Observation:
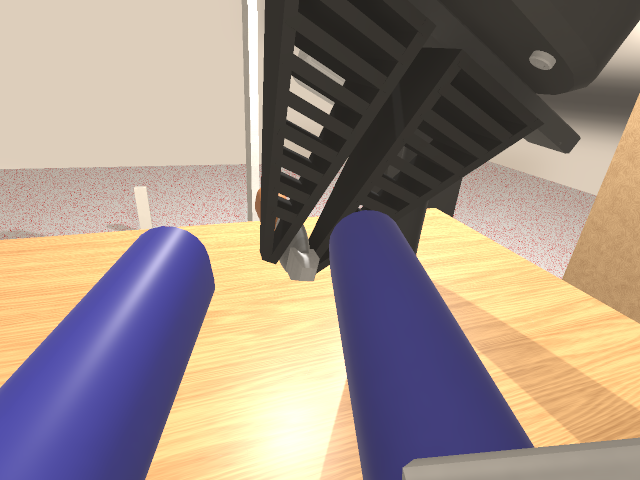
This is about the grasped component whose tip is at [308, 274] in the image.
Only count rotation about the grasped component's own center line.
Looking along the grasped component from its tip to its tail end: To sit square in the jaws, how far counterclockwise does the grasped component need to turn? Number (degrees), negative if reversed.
-16

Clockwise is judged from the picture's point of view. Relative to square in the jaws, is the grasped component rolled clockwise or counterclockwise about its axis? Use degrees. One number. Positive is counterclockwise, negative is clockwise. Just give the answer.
16

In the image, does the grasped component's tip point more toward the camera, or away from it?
Toward
